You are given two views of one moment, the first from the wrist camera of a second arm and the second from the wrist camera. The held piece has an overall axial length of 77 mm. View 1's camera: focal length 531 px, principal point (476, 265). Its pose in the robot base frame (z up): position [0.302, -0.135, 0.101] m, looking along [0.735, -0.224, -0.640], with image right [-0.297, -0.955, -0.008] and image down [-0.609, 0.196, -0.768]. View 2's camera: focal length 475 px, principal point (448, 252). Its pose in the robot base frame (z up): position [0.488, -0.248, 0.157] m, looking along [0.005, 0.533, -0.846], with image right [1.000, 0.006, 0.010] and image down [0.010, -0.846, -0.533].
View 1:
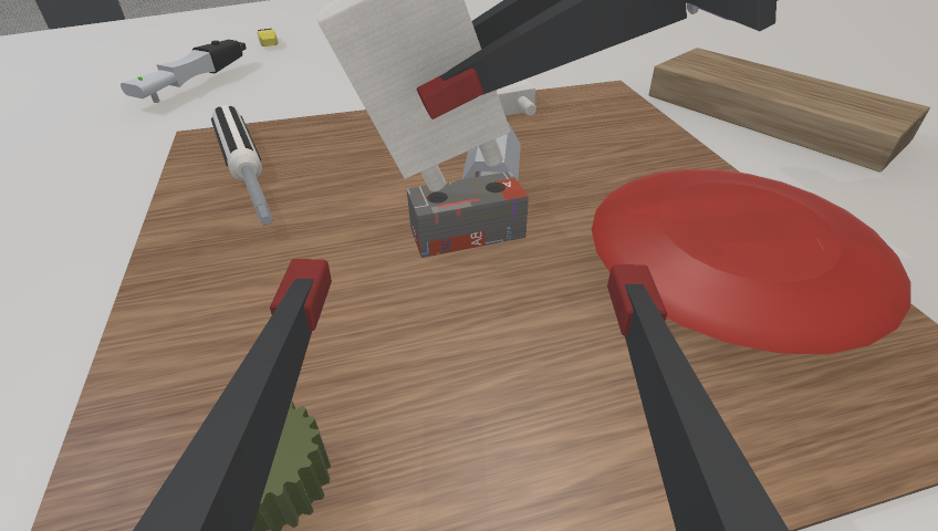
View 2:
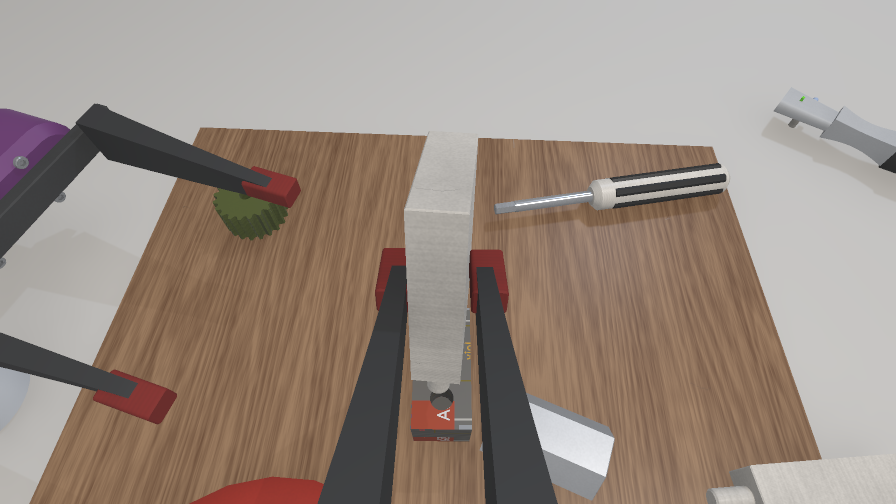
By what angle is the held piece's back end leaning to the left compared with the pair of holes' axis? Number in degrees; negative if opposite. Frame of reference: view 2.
-1

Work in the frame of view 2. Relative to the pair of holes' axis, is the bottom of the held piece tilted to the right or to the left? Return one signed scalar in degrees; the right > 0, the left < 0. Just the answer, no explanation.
-1

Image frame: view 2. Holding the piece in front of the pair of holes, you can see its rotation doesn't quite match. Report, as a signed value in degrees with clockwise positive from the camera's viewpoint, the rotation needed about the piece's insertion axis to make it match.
-5 degrees

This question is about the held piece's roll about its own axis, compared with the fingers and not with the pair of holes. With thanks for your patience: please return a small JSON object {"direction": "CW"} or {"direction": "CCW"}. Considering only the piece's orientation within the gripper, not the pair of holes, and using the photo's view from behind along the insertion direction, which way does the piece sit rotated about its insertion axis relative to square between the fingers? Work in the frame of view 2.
{"direction": "CW"}

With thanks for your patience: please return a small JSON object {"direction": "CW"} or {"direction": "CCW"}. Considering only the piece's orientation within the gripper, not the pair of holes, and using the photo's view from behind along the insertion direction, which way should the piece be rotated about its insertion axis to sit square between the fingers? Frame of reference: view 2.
{"direction": "CCW"}

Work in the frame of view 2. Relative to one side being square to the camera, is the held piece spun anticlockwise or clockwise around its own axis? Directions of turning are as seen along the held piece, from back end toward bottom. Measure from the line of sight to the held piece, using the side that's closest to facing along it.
Clockwise

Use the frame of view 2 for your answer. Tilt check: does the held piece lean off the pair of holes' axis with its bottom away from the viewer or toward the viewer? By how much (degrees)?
20° toward

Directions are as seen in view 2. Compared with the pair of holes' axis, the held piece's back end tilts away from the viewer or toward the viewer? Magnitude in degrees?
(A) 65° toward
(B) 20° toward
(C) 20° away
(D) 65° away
C
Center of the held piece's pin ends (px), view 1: (466, 174)
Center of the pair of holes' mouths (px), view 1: (466, 192)
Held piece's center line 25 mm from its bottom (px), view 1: (443, 123)
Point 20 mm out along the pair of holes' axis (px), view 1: (465, 149)
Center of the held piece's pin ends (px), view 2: (442, 356)
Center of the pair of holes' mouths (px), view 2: (442, 364)
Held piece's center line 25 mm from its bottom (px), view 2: (443, 306)
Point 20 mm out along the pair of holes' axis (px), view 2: (442, 344)
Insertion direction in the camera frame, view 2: [-0.01, 0.53, 0.85]
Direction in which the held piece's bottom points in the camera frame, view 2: [-0.02, 0.79, 0.61]
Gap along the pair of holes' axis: 0.87 cm
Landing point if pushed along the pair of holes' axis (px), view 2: (442, 364)
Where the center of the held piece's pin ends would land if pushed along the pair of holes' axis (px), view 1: (466, 192)
